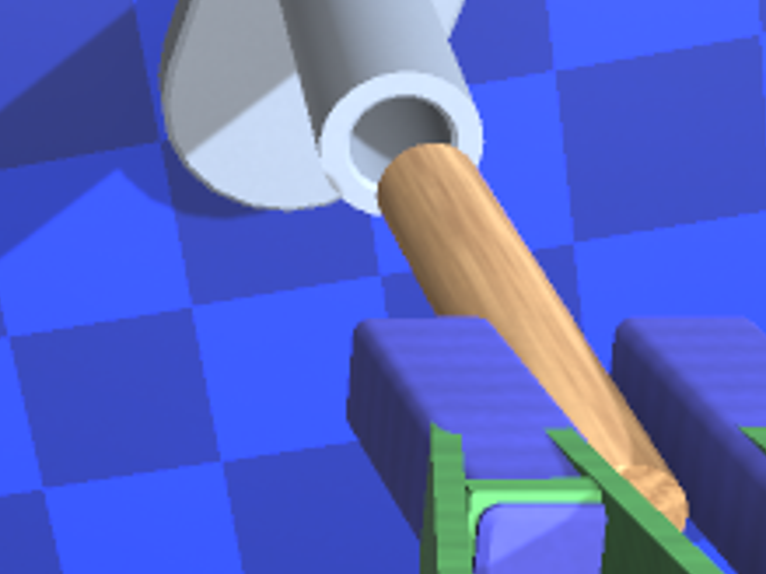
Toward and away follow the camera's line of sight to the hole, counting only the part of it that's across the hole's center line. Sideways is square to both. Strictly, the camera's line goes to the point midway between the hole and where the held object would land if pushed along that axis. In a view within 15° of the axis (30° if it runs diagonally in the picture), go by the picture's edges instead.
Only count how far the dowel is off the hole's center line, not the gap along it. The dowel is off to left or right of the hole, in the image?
Right

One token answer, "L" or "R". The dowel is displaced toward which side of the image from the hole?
R

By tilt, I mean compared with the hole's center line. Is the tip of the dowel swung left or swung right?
It's swung left.

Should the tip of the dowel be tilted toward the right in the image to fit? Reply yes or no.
yes

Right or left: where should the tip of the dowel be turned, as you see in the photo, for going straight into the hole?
right

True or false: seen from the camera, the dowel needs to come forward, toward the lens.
False

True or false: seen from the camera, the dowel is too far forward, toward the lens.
True

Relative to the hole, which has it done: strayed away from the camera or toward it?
toward
